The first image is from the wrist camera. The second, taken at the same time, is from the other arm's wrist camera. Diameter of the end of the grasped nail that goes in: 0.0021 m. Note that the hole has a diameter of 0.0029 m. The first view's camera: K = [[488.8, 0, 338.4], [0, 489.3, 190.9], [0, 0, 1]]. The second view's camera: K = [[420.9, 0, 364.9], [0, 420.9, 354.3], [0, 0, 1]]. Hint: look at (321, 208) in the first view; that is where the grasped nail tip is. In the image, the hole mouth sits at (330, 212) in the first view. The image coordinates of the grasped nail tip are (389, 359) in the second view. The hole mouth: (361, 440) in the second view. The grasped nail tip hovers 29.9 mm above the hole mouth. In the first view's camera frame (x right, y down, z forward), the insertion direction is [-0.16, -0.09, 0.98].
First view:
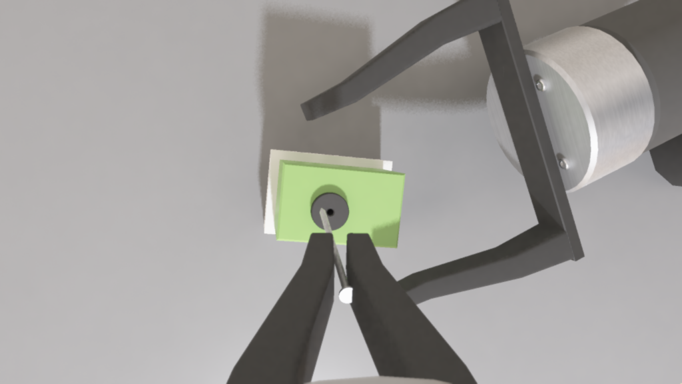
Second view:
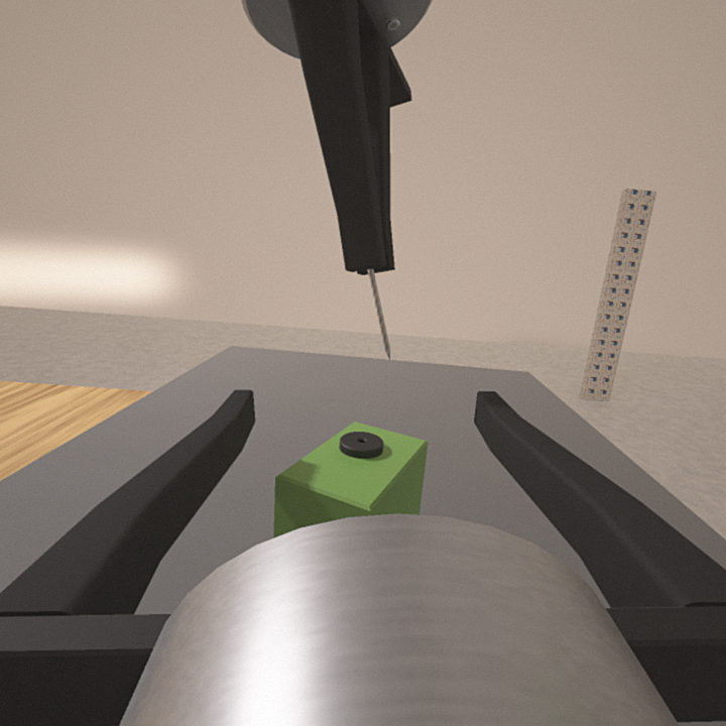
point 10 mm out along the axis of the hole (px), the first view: (333, 215)
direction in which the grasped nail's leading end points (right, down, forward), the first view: [-0.16, -0.39, 0.91]
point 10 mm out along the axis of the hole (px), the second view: (363, 414)
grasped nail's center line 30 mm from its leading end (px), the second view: (372, 277)
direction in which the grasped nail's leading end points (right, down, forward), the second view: [0.22, 0.97, 0.14]
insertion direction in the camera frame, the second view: [-0.08, 0.97, 0.24]
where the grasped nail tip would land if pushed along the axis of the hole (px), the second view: (382, 435)
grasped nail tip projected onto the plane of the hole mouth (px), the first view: (312, 199)

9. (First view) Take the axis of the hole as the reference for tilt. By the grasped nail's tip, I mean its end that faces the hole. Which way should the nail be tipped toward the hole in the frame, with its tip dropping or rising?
dropping

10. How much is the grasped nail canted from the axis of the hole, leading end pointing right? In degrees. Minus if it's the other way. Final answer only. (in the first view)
-1

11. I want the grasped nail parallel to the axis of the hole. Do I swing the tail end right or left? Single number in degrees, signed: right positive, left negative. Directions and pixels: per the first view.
-1

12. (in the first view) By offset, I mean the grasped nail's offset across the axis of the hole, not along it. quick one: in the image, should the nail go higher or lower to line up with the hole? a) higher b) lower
b

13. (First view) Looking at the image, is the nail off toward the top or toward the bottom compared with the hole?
It's off toward the top of the image.

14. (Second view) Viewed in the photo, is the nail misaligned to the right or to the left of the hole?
Right

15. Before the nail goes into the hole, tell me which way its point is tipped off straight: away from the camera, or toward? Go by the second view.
Toward

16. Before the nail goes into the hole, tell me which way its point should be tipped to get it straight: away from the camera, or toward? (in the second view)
Away
